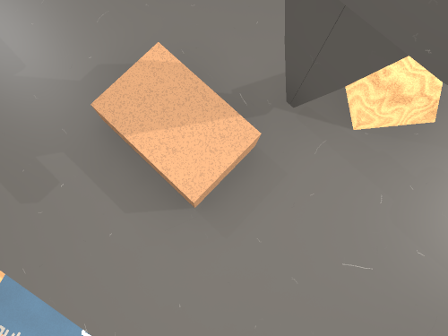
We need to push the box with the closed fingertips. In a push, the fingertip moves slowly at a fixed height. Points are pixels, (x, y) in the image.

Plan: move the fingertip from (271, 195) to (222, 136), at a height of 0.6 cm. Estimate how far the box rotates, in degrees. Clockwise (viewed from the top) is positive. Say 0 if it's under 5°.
-9
